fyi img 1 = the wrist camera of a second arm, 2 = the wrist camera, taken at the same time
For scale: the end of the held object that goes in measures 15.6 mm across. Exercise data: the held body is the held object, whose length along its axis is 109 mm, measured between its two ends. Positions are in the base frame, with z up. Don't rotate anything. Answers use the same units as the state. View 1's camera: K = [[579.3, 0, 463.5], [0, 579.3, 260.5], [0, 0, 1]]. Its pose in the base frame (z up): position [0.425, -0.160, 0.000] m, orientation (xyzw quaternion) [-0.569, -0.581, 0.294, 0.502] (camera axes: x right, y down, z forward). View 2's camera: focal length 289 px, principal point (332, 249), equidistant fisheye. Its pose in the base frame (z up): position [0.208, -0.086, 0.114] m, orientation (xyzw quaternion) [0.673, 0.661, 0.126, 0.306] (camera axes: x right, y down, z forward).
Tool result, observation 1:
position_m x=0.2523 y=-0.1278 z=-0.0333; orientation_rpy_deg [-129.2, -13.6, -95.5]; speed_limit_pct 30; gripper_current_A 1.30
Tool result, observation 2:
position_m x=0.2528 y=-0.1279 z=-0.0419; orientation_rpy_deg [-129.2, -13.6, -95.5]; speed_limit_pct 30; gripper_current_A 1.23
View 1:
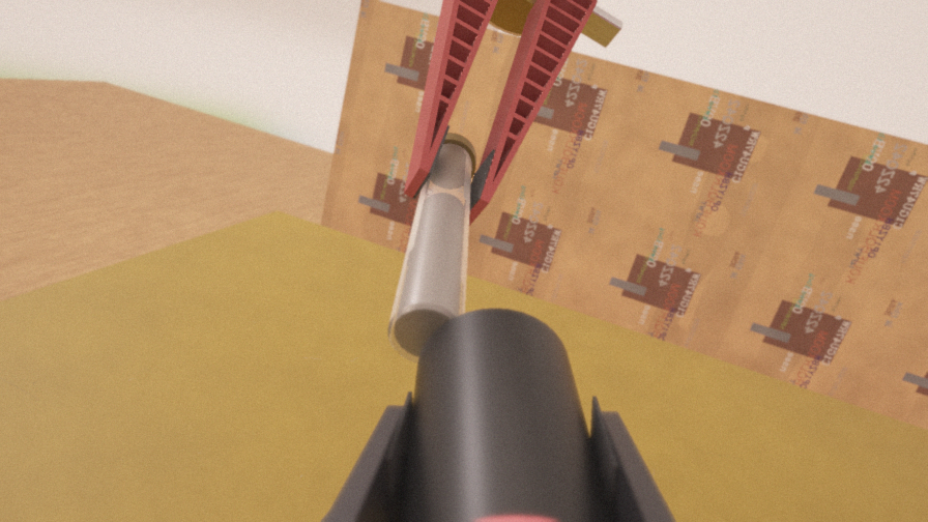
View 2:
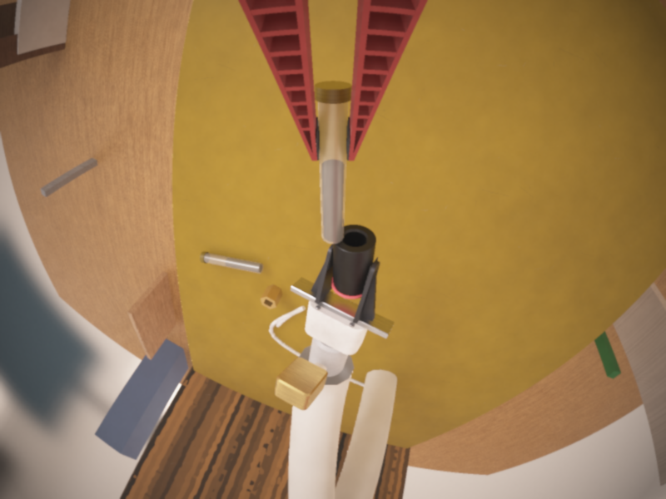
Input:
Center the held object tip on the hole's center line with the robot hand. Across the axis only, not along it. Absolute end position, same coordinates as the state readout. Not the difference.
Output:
x=0.2542 y=-0.1124 z=-0.0461
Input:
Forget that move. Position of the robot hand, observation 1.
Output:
x=0.2523 y=-0.1278 z=-0.0333
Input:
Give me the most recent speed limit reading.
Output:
30%
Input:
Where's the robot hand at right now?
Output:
x=0.2528 y=-0.1279 z=-0.0419
